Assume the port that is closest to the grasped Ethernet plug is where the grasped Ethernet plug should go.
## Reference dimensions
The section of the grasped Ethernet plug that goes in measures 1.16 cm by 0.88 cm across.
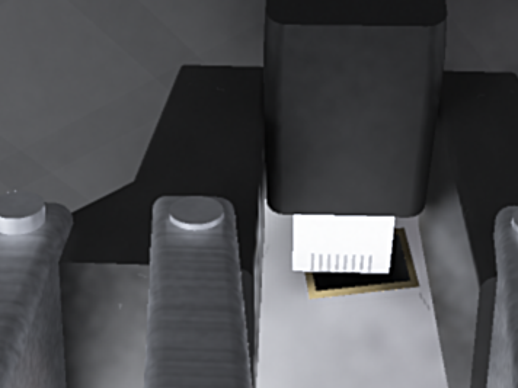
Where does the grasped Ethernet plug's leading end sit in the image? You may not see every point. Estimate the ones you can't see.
x=340, y=250

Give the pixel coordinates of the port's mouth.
x=358, y=262

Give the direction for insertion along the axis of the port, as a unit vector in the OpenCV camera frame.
[0.02, 0.71, 0.71]

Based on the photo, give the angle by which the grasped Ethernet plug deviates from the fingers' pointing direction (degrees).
68

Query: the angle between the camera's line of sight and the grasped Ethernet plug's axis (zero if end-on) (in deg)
35

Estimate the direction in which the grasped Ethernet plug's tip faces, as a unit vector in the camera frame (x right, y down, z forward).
[0.04, 0.73, 0.69]

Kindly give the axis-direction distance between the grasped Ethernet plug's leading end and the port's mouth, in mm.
2.5

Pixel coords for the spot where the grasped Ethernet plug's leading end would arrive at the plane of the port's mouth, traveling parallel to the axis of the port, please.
x=339, y=261

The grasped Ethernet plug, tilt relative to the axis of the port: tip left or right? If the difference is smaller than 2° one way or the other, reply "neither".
neither

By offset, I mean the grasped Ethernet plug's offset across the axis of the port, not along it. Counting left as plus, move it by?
-2.4 mm

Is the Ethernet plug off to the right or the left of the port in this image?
The left

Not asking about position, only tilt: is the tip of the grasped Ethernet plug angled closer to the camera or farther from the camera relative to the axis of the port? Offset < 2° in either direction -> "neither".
neither

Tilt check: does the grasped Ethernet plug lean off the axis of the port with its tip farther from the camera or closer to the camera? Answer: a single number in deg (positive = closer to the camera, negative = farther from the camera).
1

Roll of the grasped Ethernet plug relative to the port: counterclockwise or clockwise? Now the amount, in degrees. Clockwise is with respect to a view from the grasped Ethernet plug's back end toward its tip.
9° clockwise

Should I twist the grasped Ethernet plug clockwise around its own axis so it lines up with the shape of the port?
No
